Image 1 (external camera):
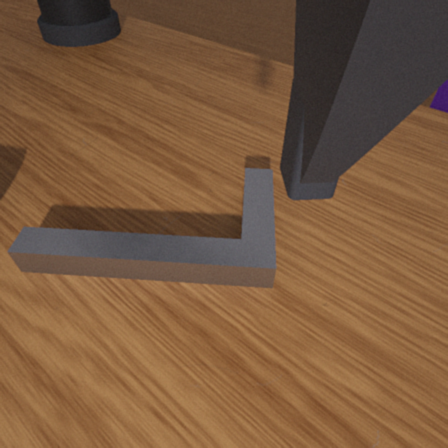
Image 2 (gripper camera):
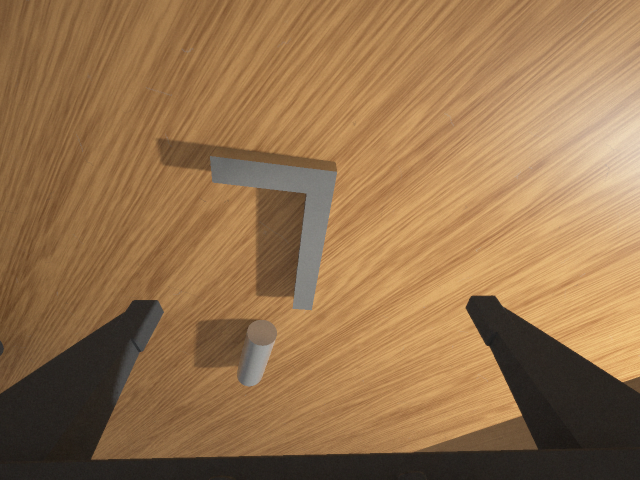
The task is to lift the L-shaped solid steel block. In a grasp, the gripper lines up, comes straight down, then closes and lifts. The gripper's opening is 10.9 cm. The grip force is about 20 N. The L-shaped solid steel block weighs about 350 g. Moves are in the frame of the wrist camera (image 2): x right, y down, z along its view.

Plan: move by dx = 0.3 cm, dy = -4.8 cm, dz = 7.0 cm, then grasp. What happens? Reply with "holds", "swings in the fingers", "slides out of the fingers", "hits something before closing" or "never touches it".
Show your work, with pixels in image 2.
Open fingertips: (231, 198) and (411, 197)
Their height above the table: 1.8 cm
Way in: clear.
Between the pads: nothing. They close 0.2 cm short of it.
Answer: never touches it

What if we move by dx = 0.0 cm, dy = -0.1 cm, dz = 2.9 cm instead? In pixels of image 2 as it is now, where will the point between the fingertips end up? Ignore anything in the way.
(316, 287)

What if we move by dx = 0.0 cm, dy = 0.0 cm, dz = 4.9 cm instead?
(317, 282)

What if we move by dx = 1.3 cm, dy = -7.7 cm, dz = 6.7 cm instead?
(338, 149)

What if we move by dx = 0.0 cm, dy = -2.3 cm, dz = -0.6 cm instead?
(315, 240)
